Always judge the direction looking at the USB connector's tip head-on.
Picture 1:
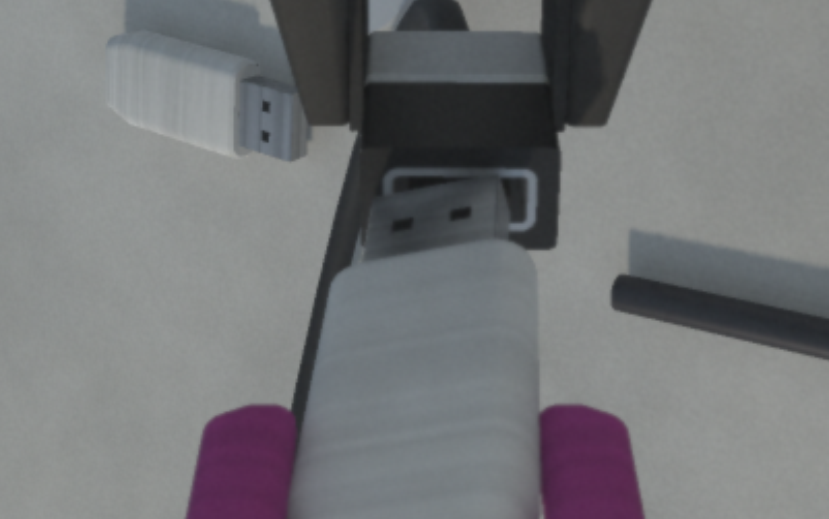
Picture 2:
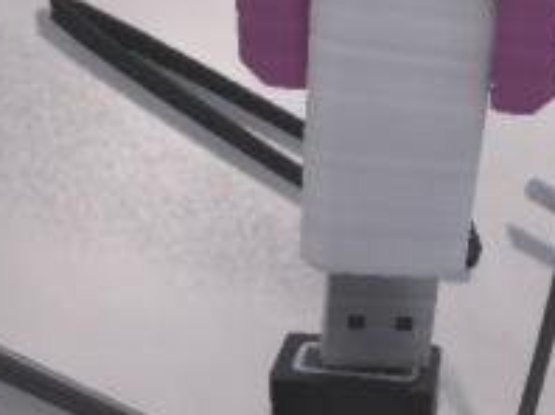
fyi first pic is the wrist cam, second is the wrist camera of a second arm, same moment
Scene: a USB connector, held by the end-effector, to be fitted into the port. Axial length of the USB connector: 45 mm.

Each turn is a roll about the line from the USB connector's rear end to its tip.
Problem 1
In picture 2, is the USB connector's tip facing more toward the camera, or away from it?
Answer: away

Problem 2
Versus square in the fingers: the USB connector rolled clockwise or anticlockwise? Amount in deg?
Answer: 15° clockwise
